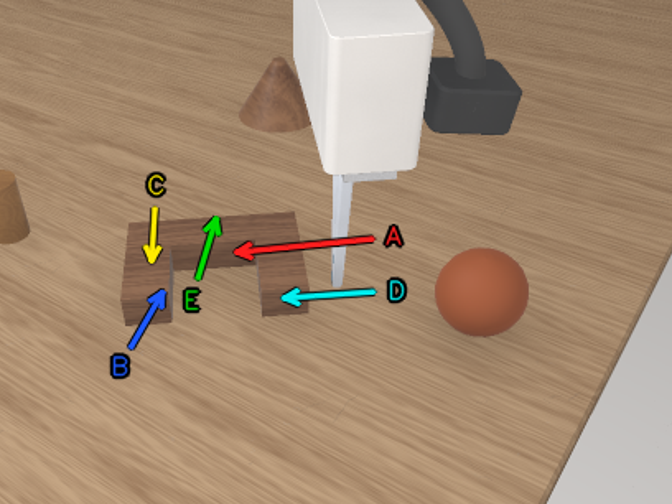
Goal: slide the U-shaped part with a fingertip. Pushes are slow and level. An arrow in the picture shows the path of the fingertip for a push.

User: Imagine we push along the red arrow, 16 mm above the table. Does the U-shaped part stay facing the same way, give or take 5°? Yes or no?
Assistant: Yes
